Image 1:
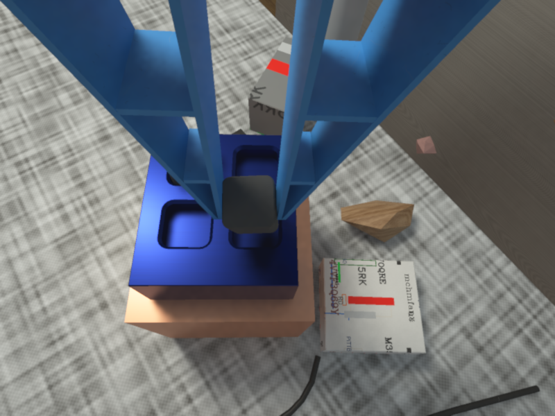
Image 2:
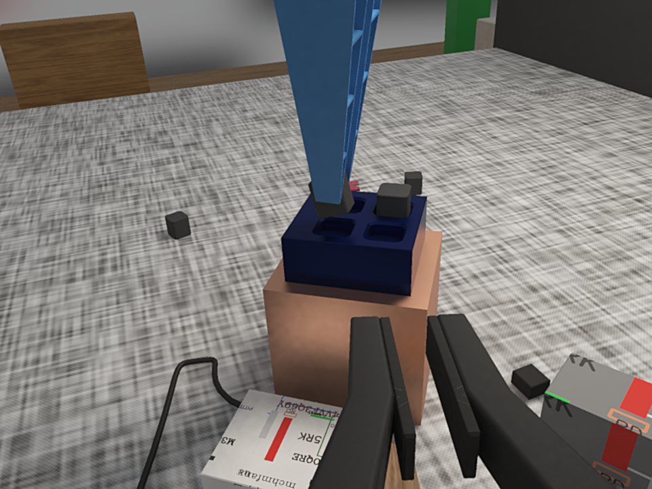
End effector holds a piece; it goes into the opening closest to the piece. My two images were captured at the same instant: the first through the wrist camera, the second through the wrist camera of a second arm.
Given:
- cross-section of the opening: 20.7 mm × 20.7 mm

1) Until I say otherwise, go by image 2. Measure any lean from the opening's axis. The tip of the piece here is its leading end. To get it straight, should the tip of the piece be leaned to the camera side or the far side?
Lean it 9° to the far side.
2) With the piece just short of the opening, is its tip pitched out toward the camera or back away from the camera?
Out toward the camera
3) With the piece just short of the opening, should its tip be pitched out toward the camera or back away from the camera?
Back away from the camera
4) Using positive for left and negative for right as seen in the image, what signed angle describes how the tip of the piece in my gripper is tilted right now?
-14°
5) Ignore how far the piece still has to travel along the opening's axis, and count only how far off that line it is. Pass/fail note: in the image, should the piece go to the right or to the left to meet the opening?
To the left
